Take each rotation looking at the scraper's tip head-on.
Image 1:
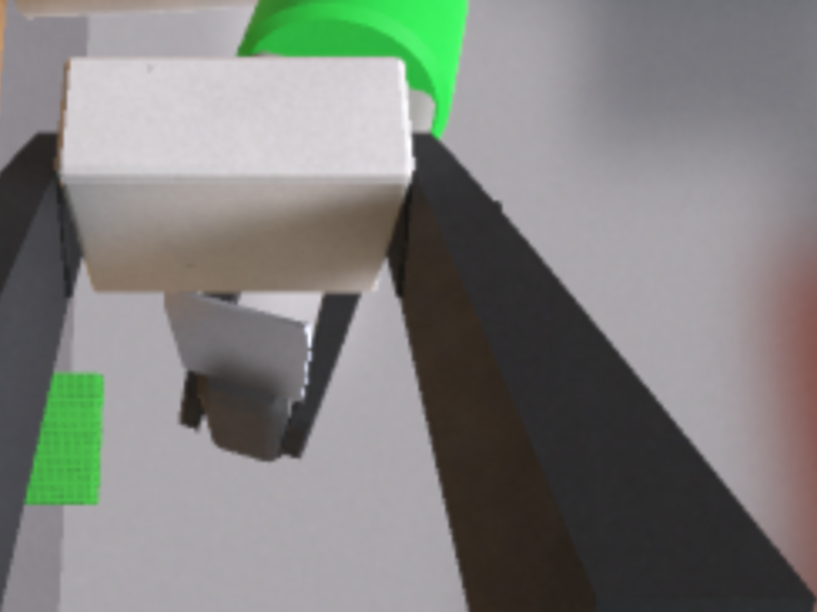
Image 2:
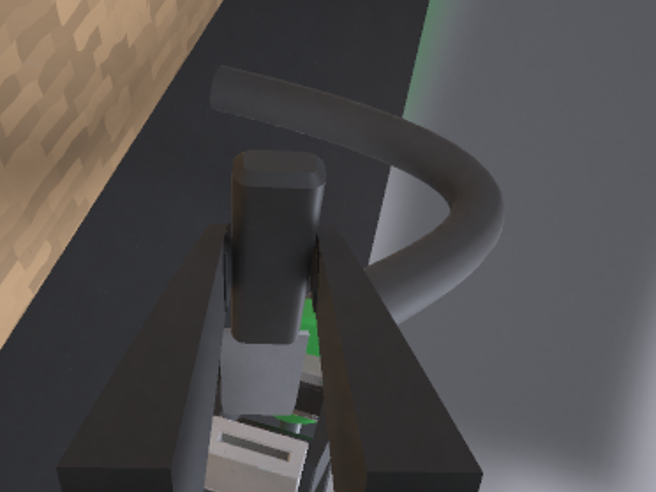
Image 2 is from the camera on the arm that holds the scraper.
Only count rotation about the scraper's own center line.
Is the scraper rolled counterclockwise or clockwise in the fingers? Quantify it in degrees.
Clockwise, 1°
